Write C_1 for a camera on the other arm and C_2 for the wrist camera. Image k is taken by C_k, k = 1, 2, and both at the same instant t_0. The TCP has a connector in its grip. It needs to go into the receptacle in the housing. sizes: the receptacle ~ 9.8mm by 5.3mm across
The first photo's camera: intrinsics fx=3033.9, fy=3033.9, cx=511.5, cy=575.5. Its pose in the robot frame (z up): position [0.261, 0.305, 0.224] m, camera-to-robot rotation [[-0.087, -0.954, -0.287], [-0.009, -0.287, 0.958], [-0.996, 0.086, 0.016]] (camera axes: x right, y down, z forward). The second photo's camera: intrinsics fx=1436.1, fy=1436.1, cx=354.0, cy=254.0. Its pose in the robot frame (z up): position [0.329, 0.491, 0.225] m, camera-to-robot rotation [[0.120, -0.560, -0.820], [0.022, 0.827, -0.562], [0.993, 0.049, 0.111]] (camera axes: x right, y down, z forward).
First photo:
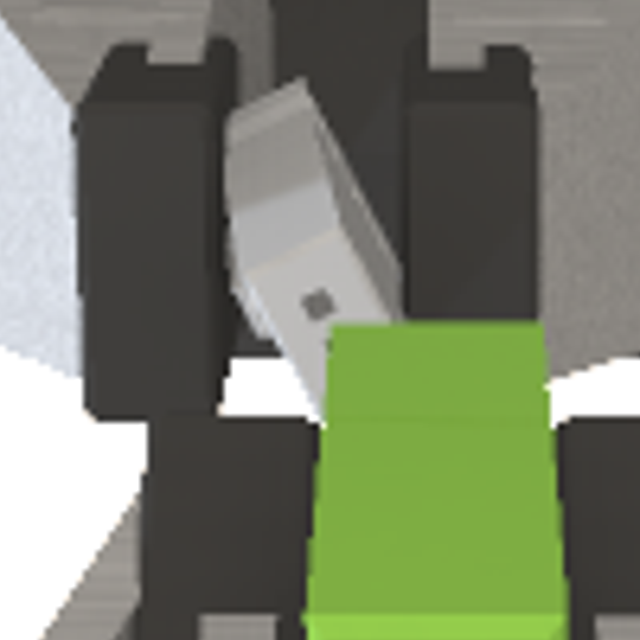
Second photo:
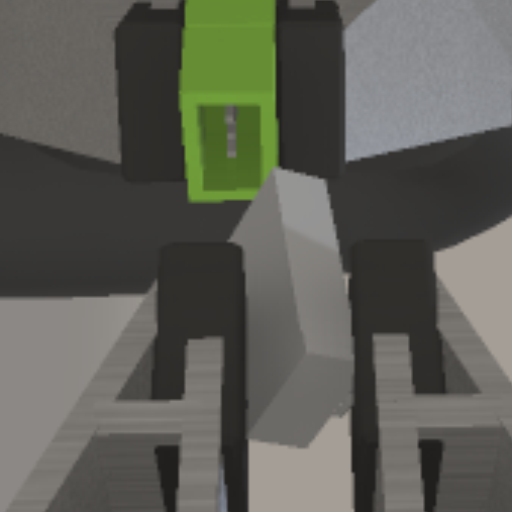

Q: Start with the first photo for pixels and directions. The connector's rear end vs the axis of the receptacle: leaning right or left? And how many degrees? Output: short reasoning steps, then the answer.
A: Leading end at [341, 347]
10 mm back along its center line: [321, 267]
If it were straight, that would be at [348, 259]
The difference has a component of 26.3 px left
At about 23.36 px/mm, that's 26.3 / 23.36 = 1.1 mm
Its rear end leans asin(1.1 / 10) = 6° that way, so its leading end points right
Answer: 6° left
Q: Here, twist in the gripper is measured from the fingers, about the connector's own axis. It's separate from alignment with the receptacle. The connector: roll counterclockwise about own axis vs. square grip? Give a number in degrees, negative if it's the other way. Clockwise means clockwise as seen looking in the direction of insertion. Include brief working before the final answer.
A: Across its leading end, its midline runs from [291, 372] to [391, 322]
Square in the fingers, that would run from [285, 349] to [397, 345]
So it's rolled about 26° clockwise
Answer: -26
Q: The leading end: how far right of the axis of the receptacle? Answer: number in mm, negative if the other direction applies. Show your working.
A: Leading end at [341, 347], receptacle at [437, 476]
Gap along the axis ≈ 9.0 mm
Pushed straight in, it lands at [334, 438]
Its miss has a component of 103.9 px left
Scale that way ≈ 26.76 px/mm
Offset = 103.9 / 26.76 = 3.9 mm
Answer: -3.9
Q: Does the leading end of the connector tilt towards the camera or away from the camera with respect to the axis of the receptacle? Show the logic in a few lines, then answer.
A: Leading end at [341, 347]
10 mm back along its center line: [321, 267]
If it were straight, that would be at [348, 259]
The difference has a component of 8.2 px away from the camera
At about 21.95 px/mm, that's 8.2 / 21.95 = 0.4 mm
Its rear end leans asin(0.4 / 10) = 2° that way, so its leading end points towards the camera
Answer: Towards
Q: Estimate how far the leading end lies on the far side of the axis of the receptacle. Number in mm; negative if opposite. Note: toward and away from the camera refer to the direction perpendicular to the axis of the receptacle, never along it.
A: -1.4
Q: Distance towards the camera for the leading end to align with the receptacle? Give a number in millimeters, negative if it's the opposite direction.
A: -1.4
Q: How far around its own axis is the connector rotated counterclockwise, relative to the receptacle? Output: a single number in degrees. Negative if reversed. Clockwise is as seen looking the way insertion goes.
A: -26
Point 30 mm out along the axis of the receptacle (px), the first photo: [437, 208]
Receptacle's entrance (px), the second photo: [230, 148]
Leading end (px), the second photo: [275, 208]
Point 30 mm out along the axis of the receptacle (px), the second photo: [221, 433]
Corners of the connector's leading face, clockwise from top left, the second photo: [272, 163], [324, 176], [277, 250], [227, 239]
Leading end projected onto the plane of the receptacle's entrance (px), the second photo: [275, 134]
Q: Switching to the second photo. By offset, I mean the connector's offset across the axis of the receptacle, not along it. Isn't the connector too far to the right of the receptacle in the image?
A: Yes
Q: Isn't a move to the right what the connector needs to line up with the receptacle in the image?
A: No
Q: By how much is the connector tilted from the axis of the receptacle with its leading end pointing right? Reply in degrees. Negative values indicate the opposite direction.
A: -7
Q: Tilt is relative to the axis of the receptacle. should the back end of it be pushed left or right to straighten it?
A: left
